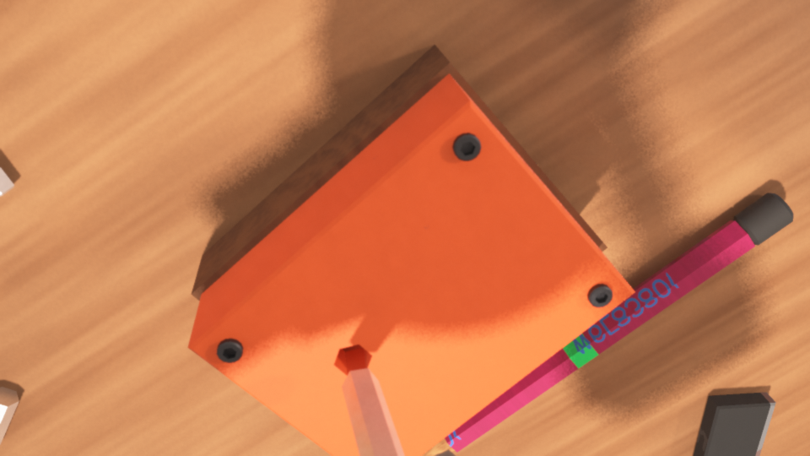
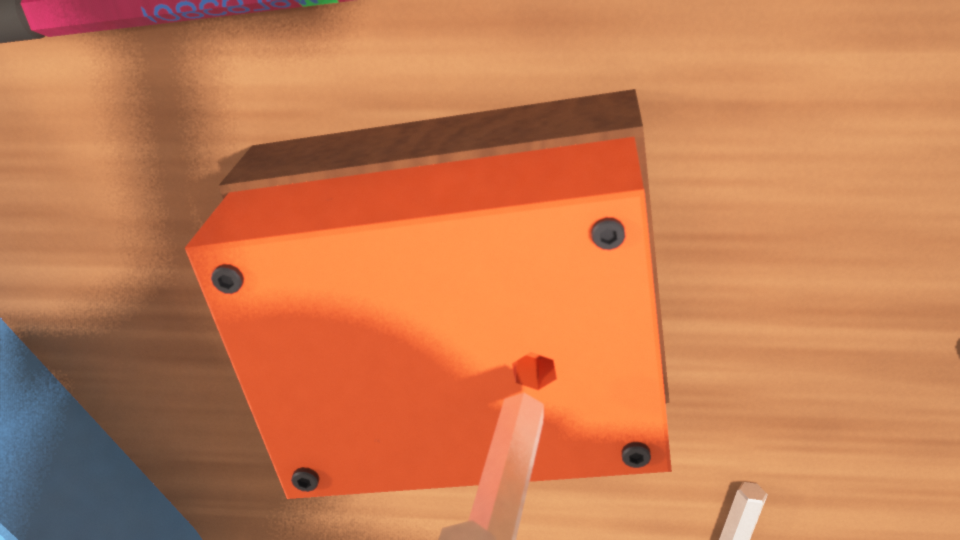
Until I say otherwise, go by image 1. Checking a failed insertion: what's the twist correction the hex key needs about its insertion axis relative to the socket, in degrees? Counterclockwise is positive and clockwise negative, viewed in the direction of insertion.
9.8°
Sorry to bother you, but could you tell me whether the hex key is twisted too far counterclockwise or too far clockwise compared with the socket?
Clockwise
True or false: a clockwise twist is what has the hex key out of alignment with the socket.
True
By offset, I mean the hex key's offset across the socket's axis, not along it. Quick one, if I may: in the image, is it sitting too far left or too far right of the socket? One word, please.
right
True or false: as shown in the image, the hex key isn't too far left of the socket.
True
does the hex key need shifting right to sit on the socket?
no
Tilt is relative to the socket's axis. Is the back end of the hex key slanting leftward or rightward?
It slants rightward.
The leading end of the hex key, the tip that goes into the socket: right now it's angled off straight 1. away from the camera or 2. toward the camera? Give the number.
1
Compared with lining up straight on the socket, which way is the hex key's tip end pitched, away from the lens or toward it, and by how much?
Away from the lens, 4.3°
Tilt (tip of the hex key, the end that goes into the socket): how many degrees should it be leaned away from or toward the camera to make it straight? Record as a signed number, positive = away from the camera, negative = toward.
-4.3°
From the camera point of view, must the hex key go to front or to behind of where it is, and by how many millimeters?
To behind, 1.0 mm
